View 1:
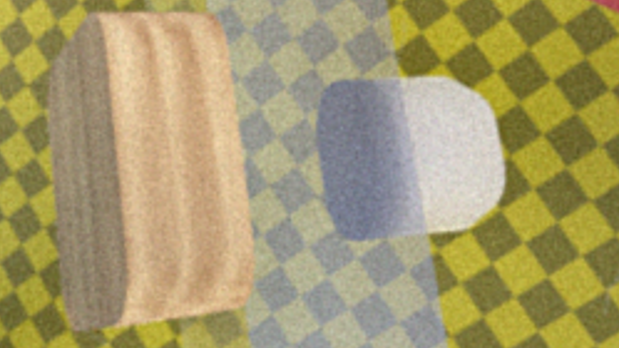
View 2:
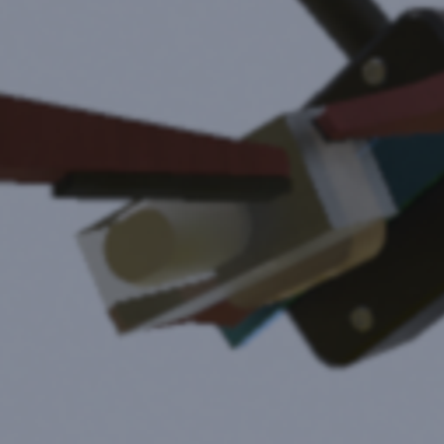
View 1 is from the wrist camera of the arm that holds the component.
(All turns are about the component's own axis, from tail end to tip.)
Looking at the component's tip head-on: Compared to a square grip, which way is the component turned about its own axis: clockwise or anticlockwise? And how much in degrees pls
clockwise, 13°

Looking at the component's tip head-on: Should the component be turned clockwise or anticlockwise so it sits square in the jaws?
anticlockwise

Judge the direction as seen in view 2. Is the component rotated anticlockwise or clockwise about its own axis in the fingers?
clockwise
